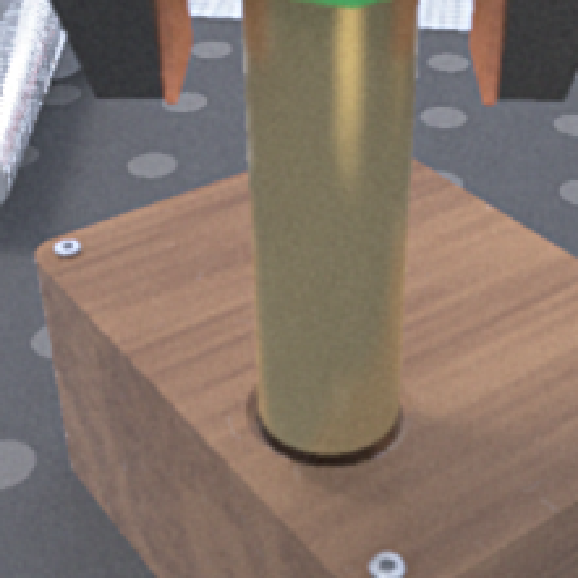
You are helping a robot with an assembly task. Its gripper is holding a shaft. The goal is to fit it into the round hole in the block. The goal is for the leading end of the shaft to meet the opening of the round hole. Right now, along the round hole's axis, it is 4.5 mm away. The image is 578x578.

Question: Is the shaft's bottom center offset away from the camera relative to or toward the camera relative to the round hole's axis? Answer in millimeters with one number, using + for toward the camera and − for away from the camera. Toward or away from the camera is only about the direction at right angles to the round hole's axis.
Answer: 6.4

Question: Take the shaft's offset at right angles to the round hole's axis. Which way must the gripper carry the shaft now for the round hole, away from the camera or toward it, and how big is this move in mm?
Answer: Away from the camera, 6.4 mm.

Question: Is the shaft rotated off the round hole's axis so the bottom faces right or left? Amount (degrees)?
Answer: 0°

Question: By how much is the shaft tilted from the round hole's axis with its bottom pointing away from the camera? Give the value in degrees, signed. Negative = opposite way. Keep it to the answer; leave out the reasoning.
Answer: 2
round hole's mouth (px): (330, 407)
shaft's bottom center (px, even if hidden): (328, 413)
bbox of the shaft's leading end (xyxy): [274, 377, 383, 453]
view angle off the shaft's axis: 46°
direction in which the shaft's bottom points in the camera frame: [-0.01, 0.80, 0.60]
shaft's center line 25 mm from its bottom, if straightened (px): (328, 262)
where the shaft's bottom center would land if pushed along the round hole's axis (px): (328, 438)
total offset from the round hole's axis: 6.4 mm
